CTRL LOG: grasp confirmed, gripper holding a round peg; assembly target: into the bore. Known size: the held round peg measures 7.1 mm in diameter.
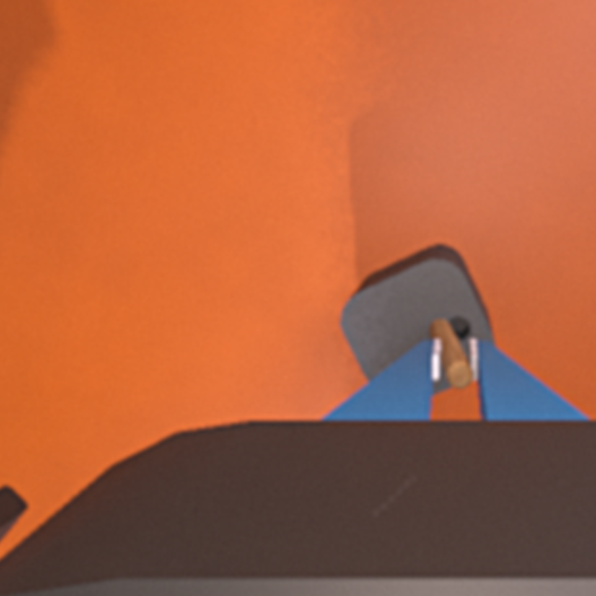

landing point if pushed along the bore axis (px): (439, 326)
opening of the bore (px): (458, 329)
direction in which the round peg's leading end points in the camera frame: [-0.13, -0.14, 0.98]

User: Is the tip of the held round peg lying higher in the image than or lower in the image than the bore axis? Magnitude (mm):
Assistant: higher, 1.1 mm
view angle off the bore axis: 14°
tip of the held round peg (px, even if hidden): (439, 329)

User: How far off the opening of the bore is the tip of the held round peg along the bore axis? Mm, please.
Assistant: Unclear from nearly end-on: about 0 to 16 mm. A look from the side would settle it.

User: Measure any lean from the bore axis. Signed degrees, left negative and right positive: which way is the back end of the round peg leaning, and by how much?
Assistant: +8°
